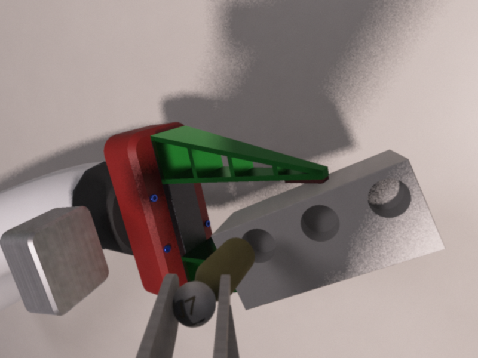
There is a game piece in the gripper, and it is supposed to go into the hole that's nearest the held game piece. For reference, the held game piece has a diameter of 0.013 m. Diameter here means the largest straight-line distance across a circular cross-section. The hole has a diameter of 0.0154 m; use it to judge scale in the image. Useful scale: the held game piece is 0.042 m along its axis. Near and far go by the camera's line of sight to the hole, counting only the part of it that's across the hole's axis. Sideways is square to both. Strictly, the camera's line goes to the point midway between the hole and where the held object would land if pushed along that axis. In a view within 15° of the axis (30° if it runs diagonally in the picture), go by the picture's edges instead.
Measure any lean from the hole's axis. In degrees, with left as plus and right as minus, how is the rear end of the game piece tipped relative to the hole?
+5°

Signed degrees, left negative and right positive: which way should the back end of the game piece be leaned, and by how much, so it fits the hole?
+5°

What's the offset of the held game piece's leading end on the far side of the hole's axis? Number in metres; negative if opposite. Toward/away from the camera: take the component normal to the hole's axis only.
-0.003

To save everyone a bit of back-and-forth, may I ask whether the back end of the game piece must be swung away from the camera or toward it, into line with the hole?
Toward

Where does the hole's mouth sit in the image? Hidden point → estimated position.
[258, 245]

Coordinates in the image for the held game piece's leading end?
[238, 254]

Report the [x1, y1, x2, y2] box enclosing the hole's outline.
[240, 228, 276, 262]

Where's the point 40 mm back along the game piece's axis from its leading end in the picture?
[187, 311]

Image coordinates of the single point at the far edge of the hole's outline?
[249, 260]

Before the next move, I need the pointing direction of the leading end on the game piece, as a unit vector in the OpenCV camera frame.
[0.33, -0.17, 0.93]

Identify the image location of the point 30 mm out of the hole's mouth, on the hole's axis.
[242, 276]

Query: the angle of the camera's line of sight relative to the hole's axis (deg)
23°

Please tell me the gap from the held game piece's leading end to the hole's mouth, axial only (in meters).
0.023 m

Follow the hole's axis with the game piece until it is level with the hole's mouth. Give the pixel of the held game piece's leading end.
[251, 233]

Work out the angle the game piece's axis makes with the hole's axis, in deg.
5°
